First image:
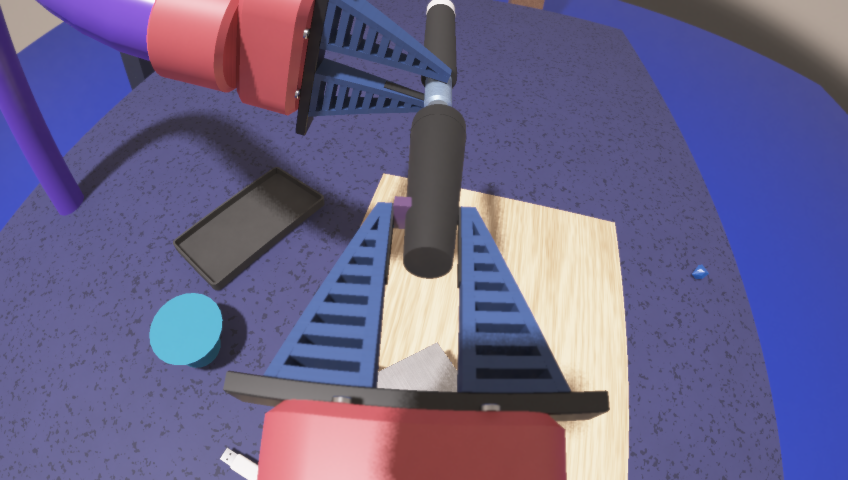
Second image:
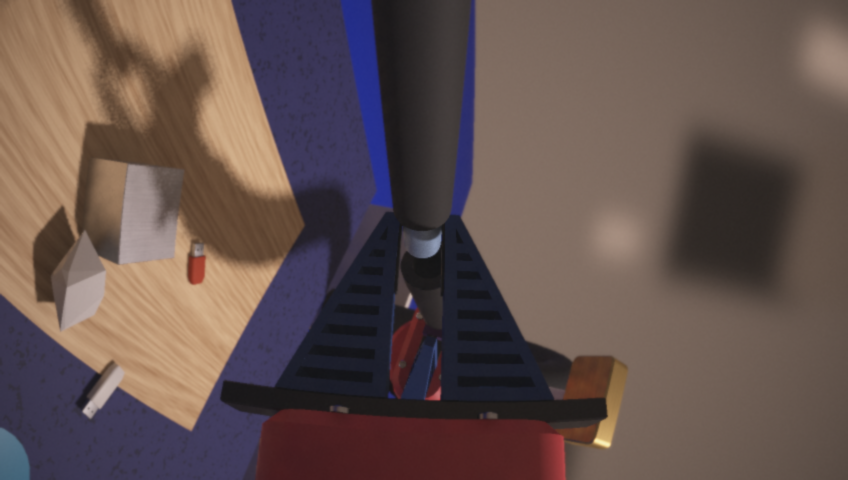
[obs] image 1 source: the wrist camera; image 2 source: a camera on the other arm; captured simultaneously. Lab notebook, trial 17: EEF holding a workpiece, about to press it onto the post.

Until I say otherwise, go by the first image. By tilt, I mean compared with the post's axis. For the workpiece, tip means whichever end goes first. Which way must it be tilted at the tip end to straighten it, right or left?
left

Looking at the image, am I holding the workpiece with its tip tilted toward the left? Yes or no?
No

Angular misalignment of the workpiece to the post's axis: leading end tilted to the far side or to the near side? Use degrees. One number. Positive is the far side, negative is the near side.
+8

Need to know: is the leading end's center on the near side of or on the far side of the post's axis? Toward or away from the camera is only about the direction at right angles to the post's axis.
near side

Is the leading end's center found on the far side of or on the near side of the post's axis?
near side

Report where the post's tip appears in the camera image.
(437, 108)

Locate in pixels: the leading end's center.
(438, 127)

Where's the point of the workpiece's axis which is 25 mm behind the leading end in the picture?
(436, 162)

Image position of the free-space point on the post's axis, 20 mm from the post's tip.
(436, 137)

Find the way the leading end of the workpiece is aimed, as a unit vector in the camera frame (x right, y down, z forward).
[0.07, -0.73, 0.67]

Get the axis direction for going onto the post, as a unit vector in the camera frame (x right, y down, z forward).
[0.04, -0.82, 0.57]

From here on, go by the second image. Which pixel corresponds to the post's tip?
(422, 243)

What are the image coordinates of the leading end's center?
(429, 263)

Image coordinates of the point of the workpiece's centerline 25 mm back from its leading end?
(435, 291)

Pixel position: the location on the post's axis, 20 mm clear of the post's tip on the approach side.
(422, 267)

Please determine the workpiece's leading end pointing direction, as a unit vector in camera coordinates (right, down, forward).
[-0.12, -0.53, -0.84]

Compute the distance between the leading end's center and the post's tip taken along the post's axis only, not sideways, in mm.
16.2

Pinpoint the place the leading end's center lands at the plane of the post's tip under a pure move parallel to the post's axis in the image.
(429, 244)

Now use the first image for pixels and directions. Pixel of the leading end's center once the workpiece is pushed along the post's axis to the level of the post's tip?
(439, 104)

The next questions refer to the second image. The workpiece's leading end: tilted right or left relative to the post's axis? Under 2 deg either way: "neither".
left

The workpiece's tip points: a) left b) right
a
